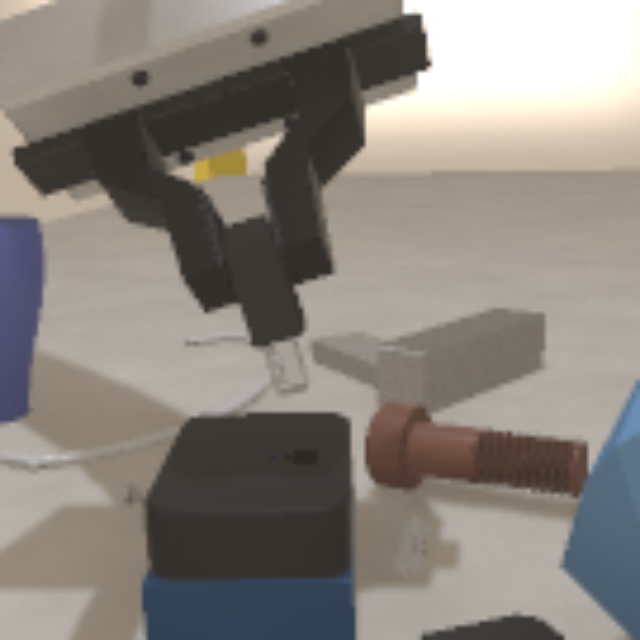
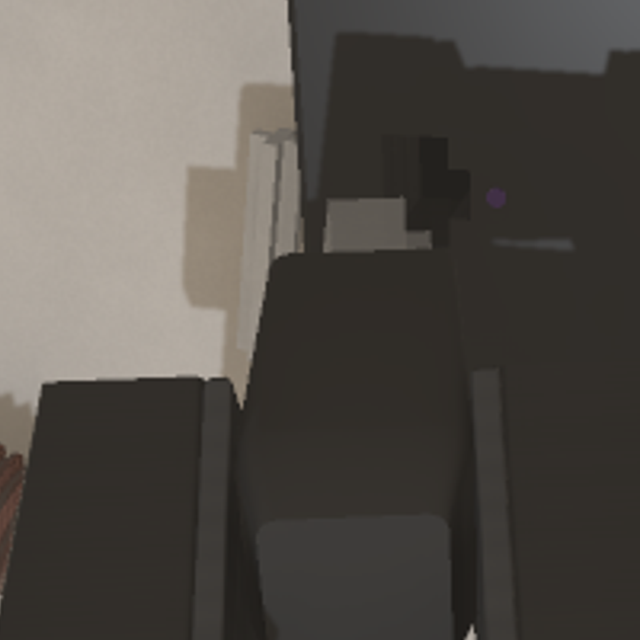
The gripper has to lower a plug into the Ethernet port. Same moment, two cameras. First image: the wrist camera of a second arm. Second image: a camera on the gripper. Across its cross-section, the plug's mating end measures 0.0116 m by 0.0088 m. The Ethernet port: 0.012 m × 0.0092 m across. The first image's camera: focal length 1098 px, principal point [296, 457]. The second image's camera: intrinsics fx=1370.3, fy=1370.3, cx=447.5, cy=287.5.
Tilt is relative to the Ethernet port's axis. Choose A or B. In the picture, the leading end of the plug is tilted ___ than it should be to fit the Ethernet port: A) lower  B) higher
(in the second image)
B
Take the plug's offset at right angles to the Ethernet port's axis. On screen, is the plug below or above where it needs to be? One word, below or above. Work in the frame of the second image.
above
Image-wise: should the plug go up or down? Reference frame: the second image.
Down
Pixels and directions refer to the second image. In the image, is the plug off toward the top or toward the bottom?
Top
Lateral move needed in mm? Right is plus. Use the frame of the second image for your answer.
-1.1 mm
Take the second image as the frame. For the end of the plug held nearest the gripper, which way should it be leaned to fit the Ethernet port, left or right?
left
